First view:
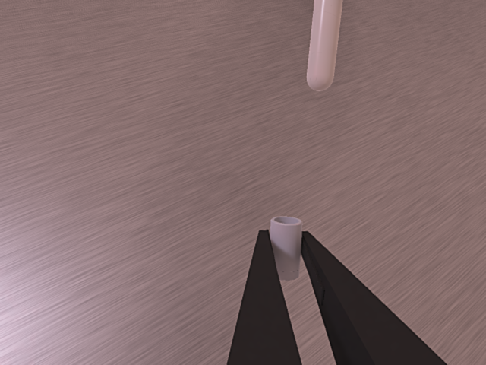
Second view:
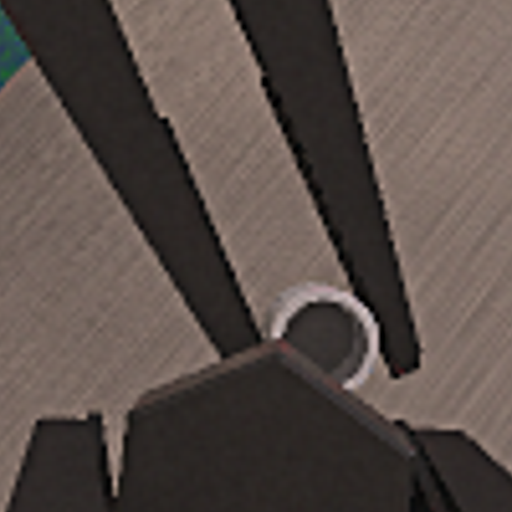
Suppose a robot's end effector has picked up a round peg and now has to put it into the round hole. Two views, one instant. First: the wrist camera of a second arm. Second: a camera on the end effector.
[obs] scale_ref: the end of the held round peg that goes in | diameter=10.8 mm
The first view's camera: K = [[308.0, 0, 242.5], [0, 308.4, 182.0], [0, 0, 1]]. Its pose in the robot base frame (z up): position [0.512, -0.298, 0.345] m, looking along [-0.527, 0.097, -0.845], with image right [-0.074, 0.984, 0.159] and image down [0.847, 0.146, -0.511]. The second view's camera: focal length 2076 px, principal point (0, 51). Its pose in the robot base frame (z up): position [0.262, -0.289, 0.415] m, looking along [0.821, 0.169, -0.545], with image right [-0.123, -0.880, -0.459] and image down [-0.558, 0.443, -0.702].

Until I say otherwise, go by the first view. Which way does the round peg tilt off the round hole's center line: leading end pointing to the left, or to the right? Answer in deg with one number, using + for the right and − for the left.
-3
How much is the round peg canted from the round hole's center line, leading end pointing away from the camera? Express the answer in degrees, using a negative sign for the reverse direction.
1
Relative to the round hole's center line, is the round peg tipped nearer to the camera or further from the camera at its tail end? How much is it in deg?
Nearer, 1°
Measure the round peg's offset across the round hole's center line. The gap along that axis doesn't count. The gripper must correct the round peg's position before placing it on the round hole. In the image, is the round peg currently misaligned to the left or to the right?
To the right
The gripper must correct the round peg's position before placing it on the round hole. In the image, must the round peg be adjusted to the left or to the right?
To the left
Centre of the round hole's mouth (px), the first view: (286, 220)
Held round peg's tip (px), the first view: (318, 90)
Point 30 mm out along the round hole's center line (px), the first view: (290, 151)
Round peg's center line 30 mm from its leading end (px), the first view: (327, 11)
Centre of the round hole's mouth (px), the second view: (324, 343)
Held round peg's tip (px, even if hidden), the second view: (266, 405)
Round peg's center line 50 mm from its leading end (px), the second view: (263, 459)
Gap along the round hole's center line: 55 mm
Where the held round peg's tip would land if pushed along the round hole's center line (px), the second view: (247, 365)
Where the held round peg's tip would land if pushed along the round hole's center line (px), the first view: (310, 221)
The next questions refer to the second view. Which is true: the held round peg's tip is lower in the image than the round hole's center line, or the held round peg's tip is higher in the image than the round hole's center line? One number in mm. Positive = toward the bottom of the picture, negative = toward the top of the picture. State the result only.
3
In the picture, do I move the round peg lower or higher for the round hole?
Move it higher in the picture.
